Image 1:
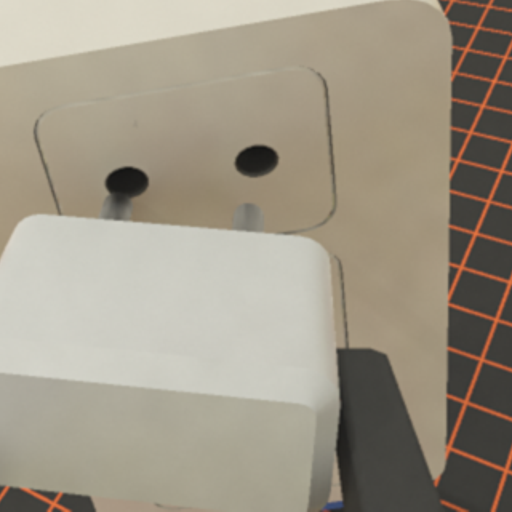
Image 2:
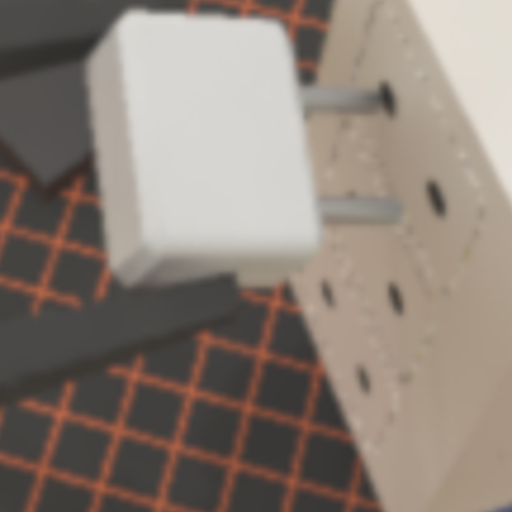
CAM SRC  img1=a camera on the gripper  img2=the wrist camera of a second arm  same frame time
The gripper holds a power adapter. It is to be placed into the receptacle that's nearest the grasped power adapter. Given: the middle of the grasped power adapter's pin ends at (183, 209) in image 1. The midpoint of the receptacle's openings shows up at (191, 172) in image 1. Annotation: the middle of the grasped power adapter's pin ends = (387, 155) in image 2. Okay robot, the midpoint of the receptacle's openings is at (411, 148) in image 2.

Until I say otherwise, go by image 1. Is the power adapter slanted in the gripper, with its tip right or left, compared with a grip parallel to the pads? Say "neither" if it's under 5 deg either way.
right
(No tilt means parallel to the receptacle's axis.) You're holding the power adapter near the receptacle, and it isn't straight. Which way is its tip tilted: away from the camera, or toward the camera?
away
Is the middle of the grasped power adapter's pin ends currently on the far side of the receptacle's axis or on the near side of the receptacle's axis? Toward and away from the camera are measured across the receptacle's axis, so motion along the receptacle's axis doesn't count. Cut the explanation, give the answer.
far side
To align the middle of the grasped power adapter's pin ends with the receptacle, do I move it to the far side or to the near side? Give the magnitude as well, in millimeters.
4.8 mm to the near side
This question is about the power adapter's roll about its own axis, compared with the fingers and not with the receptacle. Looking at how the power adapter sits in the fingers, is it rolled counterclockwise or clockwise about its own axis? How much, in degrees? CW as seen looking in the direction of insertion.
1 deg clockwise
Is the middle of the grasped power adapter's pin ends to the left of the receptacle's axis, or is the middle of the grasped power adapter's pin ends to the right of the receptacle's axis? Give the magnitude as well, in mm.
1.9 mm left
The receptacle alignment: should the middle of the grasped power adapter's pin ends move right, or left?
right
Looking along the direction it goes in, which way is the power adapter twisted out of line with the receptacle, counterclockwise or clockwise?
It's twisted 10° clockwise out of line.
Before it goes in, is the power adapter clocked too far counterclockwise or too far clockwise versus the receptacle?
clockwise
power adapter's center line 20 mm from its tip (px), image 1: (168, 287)
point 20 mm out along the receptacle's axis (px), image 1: (206, 280)
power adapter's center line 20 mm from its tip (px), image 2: (277, 152)
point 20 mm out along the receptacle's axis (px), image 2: (295, 180)
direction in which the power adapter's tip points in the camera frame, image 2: [0.93, 0.05, 0.36]
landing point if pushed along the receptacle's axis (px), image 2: (401, 151)
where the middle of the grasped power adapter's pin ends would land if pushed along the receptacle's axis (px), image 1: (181, 196)
